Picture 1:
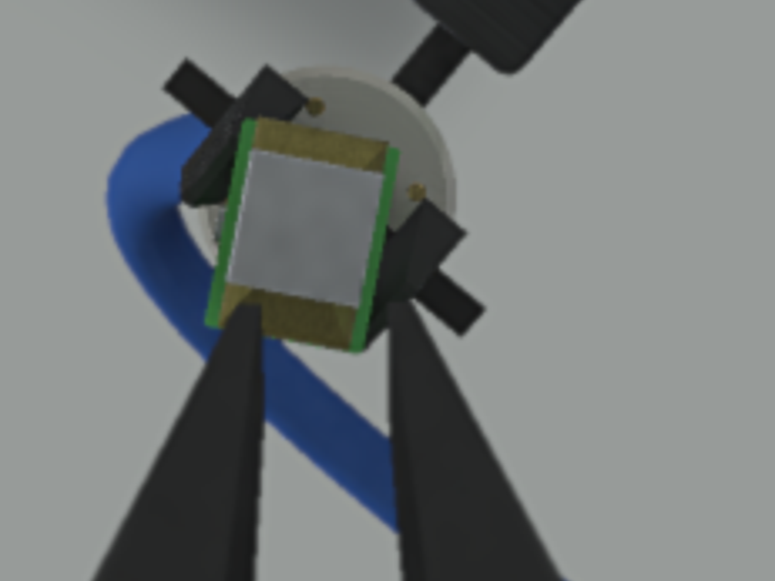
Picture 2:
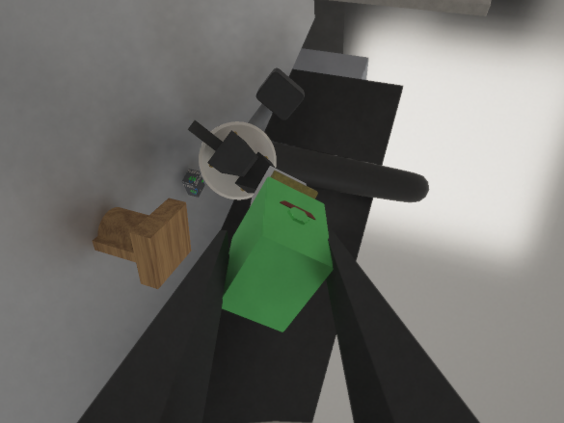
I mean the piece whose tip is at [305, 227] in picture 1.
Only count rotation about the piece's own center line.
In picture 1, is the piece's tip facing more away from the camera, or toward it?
Toward
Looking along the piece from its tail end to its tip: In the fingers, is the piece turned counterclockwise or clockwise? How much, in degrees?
Clockwise, 28.8 degrees
